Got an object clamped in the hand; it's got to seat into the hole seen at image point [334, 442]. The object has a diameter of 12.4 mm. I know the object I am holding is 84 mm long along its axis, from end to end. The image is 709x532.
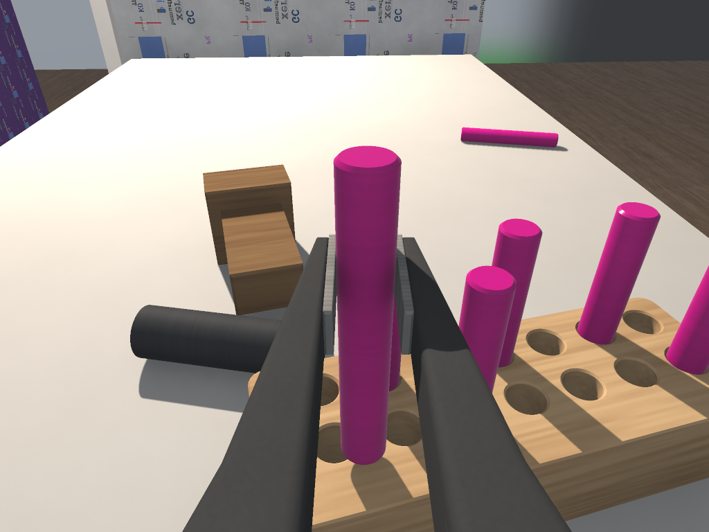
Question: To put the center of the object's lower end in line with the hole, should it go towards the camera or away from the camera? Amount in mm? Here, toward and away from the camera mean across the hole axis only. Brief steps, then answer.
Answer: Bottom at (363, 446), hole at (334, 442)
Gap along the axis ≈ 4.3 mm
Pushed straight in, it lands at (363, 456)
Its miss has a component of 14.5 px towards the camera
Scale that way ≈ 3.03 px/mm
Offset = 14.5 / 3.03 = 4.8 mm
Answer: 4.8 mm away
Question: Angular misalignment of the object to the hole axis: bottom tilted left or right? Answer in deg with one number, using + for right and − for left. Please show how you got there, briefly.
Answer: Bottom at (363, 446)
50 mm back along its center line: (365, 304)
If it were straight, that would be at (365, 304)
The difference has a component of 0.2 px left
At about 4.55 px/mm, that's 0.2 / 4.55 = 0.0 mm
Its back end leans asin(0.0 / 50) = 0° that way
Answer: 0
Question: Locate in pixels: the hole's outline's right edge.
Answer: (356, 441)
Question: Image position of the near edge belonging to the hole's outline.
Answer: (334, 461)
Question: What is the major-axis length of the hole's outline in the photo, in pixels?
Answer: 44
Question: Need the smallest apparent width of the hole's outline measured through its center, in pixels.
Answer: 37
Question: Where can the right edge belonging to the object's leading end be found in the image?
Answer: (382, 446)
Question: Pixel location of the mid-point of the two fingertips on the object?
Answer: (365, 253)
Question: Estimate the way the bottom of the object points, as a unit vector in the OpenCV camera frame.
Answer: [0.00, 0.83, 0.56]
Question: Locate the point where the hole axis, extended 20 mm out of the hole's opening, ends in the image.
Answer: (332, 394)
